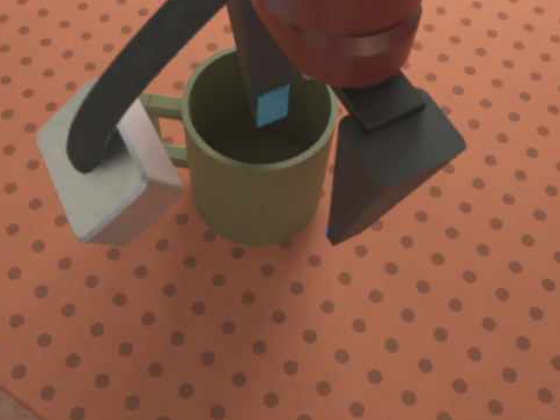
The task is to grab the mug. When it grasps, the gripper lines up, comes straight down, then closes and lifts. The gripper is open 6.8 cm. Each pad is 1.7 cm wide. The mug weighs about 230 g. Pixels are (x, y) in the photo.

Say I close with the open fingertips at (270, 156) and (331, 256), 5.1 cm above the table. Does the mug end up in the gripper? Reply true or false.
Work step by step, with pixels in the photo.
Way in: clear.
The fingers overlap it by 4.0 cm from their tips.
Width at the pads: 0.4 cm
Once gripped, the pads press on it about 10° from head-on.
Weight: about 230 g
Center of mass: (247, 153), 4.3 cm horizontally from the middle of where it's gripped
The pads can hold that.
Answer: true
